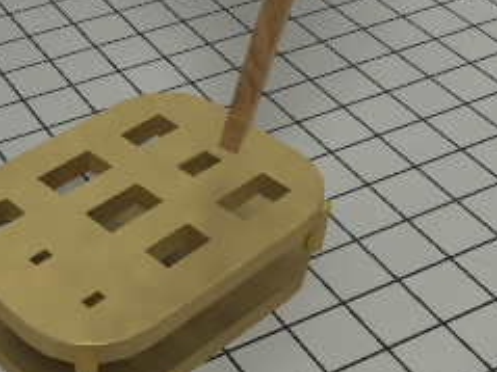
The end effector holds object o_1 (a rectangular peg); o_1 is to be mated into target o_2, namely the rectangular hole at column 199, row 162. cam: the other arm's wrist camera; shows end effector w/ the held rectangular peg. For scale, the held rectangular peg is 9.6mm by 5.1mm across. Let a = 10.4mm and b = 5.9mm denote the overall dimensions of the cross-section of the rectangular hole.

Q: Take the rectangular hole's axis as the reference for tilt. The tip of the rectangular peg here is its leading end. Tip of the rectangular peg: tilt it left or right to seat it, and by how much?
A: Right by 10°
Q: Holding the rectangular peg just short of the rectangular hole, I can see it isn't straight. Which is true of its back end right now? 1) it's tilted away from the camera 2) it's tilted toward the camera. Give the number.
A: 2
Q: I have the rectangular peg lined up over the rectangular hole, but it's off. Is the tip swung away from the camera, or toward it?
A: Away from the camera.
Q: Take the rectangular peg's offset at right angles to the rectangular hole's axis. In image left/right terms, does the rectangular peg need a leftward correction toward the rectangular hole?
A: Yes
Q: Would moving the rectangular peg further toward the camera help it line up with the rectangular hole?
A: No
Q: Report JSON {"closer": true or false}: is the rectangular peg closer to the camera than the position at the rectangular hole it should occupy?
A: {"closer": true}
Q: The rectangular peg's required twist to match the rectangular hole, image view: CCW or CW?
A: CW
